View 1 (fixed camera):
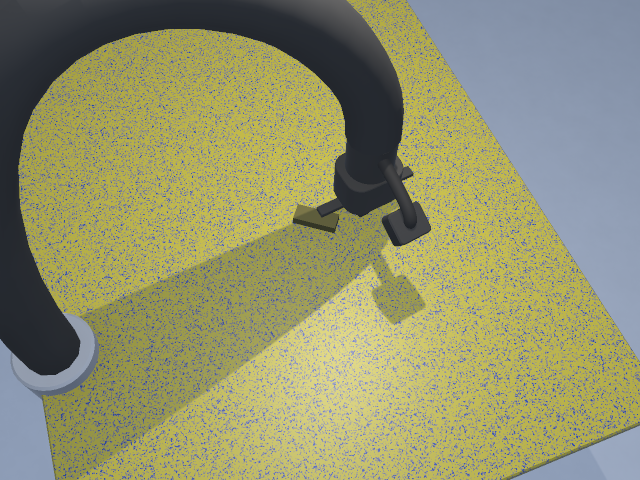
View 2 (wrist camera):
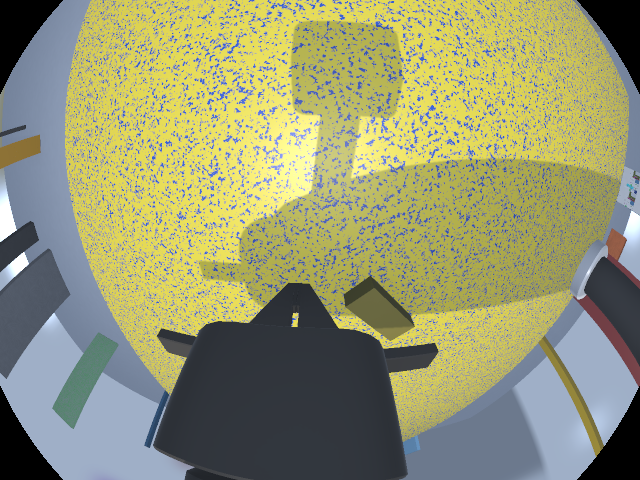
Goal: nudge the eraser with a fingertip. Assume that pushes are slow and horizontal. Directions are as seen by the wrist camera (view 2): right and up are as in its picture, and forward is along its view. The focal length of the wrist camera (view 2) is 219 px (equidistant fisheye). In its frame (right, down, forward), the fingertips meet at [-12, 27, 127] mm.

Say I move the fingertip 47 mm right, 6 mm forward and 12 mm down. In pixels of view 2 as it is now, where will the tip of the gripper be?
[375, 301]

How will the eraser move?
It slides, and turns clockwise by about 15° (seen from above).
